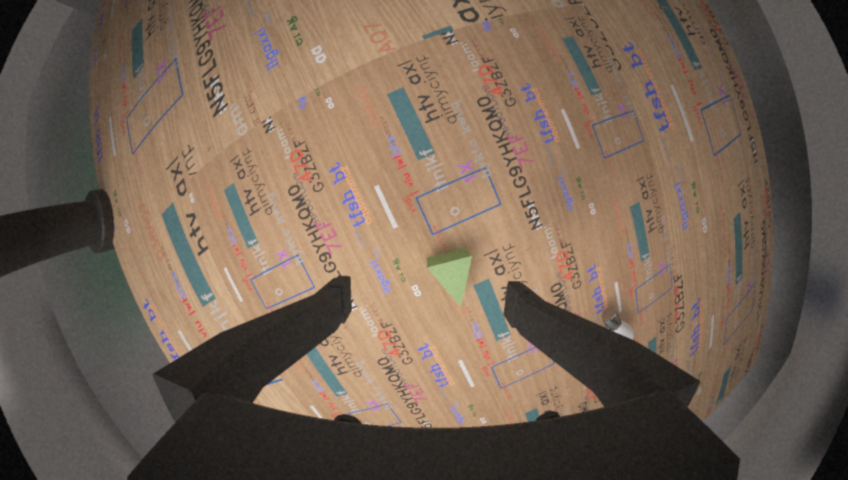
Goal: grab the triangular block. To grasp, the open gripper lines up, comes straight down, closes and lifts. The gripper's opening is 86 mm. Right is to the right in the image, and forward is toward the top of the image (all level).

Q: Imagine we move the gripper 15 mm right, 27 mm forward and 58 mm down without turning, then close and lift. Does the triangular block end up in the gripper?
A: No.

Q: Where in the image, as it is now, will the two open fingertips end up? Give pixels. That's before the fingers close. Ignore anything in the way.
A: (388, 230) and (504, 234)
